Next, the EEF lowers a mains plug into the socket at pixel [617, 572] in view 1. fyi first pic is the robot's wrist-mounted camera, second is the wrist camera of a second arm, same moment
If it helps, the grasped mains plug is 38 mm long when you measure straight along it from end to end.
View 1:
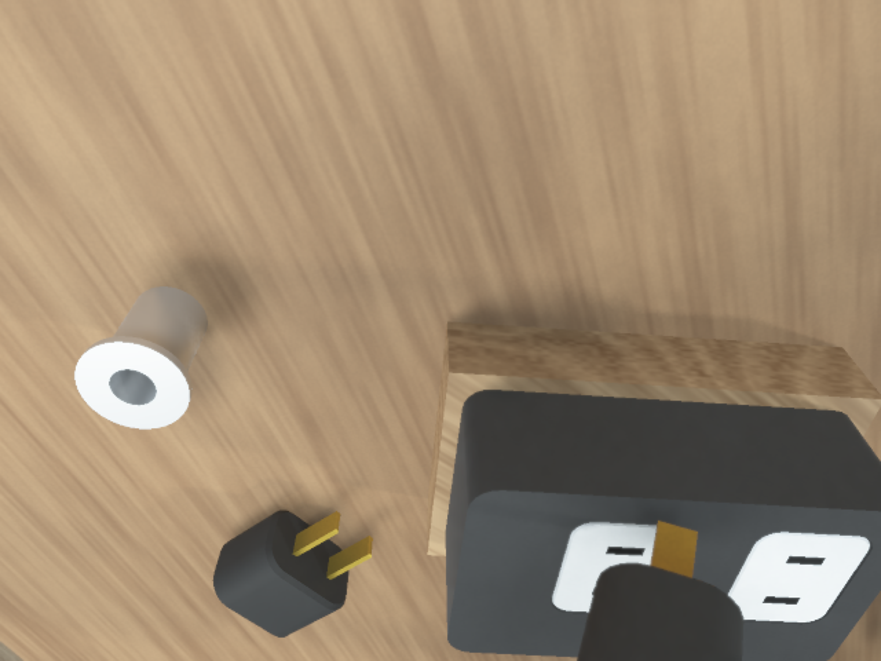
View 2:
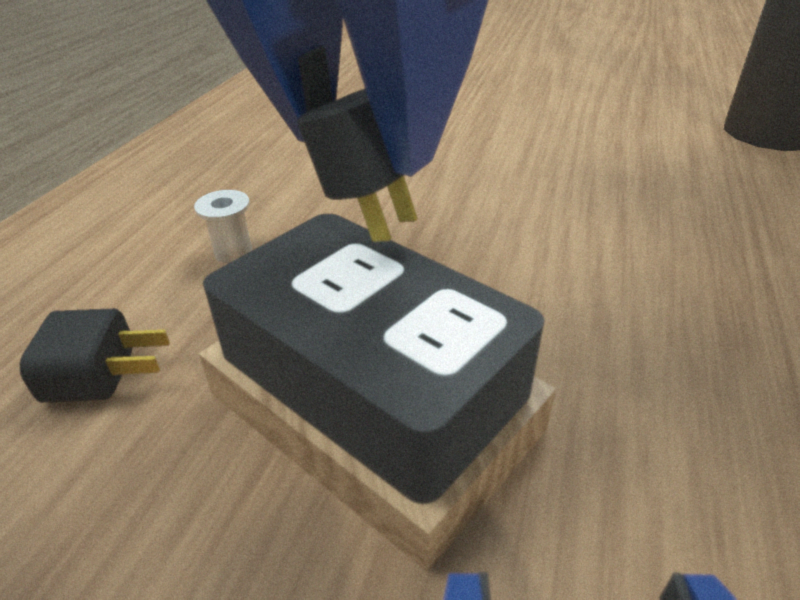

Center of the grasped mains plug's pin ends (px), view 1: (670,552)
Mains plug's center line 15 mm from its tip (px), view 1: (658,625)
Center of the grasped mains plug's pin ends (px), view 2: (395,230)
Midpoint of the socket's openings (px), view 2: (348,274)
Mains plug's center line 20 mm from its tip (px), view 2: (373,164)
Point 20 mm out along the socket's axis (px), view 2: (343,213)
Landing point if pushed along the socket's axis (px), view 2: (396,253)
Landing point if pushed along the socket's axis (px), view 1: (657,515)
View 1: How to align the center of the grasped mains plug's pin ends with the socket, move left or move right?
Left
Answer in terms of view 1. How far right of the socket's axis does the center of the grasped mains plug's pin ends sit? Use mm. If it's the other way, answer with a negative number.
10.0
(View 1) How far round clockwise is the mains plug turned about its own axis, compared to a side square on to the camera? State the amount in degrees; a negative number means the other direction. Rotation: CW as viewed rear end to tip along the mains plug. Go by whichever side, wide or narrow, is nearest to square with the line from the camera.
5
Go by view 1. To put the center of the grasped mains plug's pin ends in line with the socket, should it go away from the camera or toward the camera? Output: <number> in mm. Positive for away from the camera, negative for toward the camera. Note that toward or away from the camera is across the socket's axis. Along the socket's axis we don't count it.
13.7
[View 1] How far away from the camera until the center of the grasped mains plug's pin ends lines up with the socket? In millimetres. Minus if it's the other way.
13.7
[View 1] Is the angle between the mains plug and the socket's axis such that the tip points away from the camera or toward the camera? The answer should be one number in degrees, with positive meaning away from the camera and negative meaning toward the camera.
8
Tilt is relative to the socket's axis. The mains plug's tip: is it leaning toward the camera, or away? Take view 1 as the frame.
away
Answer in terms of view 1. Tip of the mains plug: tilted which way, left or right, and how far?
20° to the right
